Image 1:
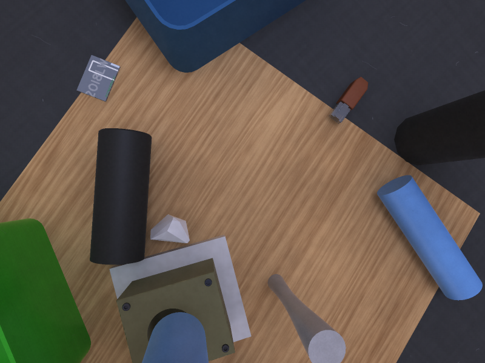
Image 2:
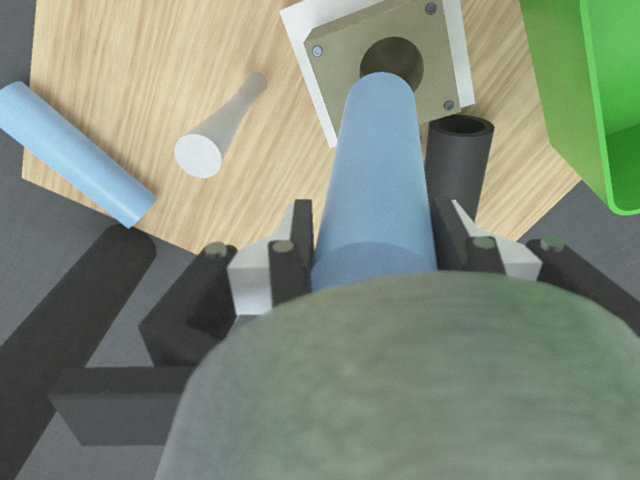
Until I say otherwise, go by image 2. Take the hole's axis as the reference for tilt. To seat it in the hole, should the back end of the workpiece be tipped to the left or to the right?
right
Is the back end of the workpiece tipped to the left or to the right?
left
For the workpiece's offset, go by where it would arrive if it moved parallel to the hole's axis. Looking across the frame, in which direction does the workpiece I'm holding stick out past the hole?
To the left.
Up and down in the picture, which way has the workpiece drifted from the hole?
Down
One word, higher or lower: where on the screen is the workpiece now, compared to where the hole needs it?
lower
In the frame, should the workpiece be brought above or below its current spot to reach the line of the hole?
Above
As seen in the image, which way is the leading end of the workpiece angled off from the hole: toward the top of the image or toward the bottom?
top
